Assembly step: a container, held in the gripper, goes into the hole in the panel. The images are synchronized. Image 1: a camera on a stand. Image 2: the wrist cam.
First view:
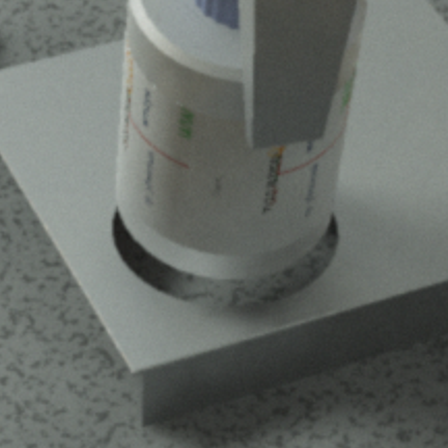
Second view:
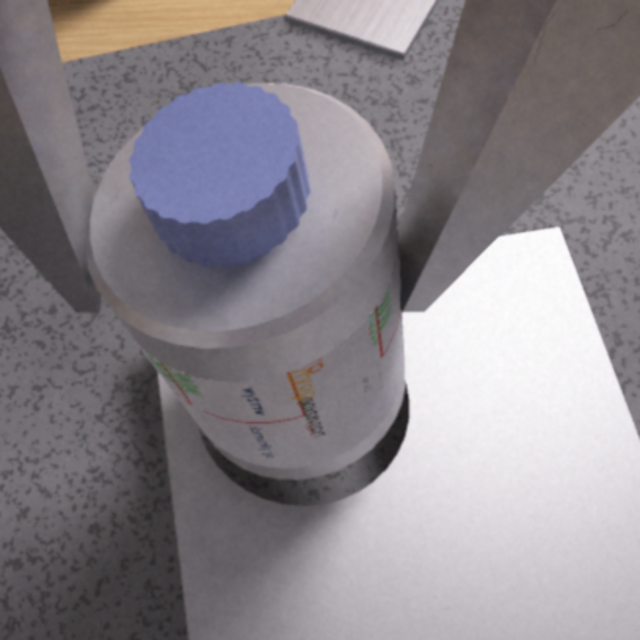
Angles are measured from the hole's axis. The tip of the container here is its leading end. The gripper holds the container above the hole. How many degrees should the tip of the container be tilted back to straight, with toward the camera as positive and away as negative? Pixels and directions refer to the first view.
+9°

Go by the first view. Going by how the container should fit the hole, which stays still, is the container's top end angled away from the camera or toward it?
The top end is angled 9 degrees toward the camera.

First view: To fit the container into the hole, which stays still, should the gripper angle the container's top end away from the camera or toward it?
Angle the top end 9 degrees away from the camera.

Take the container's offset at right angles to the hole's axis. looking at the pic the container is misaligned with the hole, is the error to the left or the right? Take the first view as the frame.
to the left

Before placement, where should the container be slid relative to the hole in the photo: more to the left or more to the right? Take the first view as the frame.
It should be slid more to the right.

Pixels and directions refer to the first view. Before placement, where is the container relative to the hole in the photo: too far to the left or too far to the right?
It's too far to the left.

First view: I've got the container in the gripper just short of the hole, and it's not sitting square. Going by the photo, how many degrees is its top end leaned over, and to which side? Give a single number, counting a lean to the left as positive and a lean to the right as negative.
-3°

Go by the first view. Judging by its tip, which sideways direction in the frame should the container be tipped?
Right

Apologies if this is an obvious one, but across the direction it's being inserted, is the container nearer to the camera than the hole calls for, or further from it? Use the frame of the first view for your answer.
nearer
